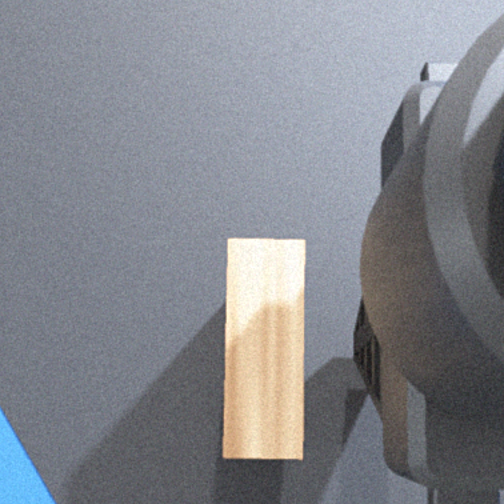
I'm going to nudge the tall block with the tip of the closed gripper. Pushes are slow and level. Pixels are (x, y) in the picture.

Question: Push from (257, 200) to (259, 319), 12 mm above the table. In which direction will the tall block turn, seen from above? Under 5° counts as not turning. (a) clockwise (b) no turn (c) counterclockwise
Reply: b
